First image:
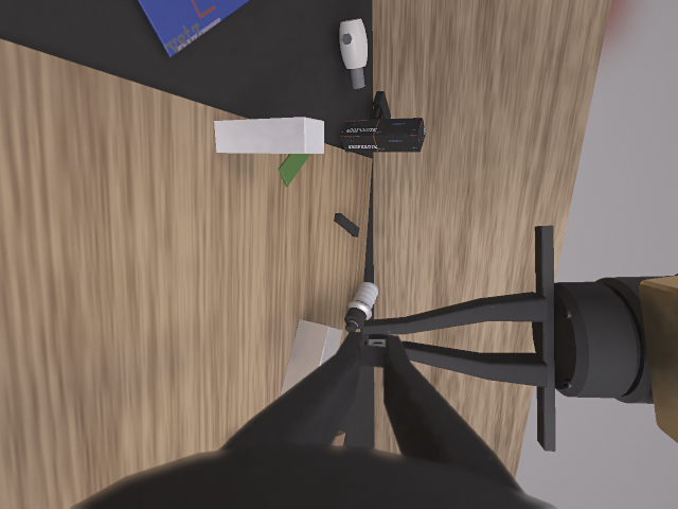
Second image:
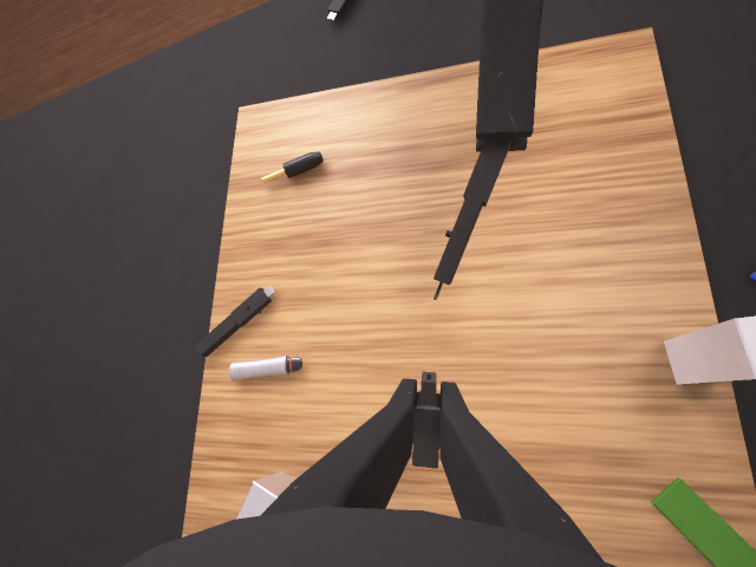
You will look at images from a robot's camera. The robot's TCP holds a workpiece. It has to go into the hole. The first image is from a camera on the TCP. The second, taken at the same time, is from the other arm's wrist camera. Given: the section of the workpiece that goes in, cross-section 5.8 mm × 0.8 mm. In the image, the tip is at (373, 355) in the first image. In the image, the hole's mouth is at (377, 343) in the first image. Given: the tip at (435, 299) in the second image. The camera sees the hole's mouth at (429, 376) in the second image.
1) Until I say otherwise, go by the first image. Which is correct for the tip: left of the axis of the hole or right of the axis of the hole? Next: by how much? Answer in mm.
Left, 2 mm
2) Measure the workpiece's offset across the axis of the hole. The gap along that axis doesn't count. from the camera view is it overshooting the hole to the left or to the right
to the left
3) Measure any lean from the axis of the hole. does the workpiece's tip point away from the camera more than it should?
yes
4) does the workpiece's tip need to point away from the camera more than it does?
no
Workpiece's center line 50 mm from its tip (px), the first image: (372, 355)
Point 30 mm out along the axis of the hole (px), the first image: (377, 363)
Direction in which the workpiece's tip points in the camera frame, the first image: [0.10, 0.27, 0.96]
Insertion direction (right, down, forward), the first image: [0.12, -0.05, 0.99]
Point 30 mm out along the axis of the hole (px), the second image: (433, 273)
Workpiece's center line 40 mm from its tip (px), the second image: (488, 166)
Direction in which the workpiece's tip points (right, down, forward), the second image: [-0.35, 0.93, 0.13]
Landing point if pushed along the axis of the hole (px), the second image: (431, 375)
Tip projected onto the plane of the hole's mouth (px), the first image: (374, 341)
